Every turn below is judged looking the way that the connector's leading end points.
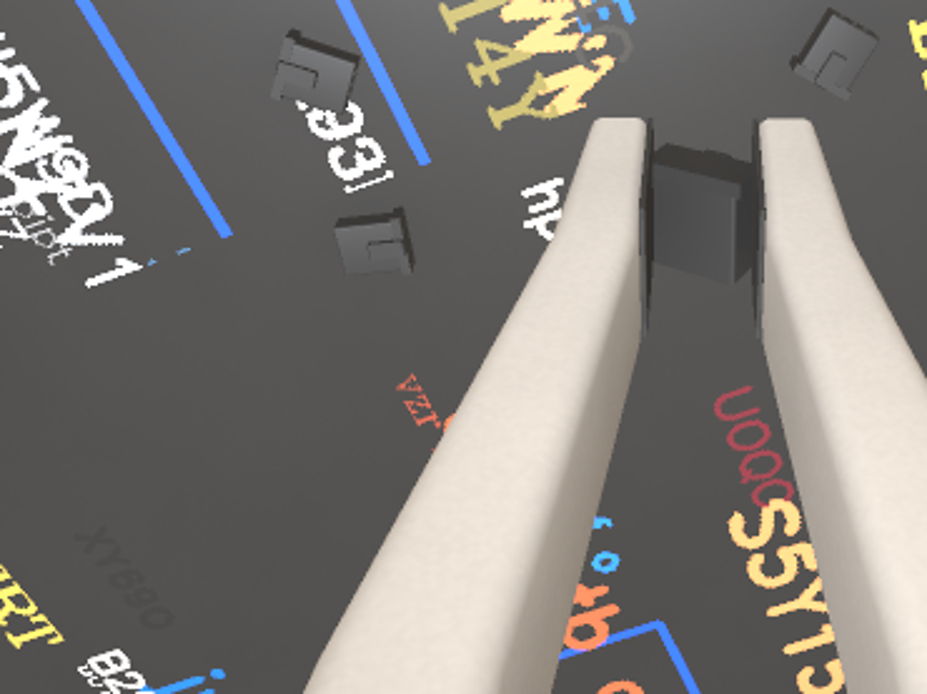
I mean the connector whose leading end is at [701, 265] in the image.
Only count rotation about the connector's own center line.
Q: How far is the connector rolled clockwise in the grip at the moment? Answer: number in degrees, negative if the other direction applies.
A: 28.5
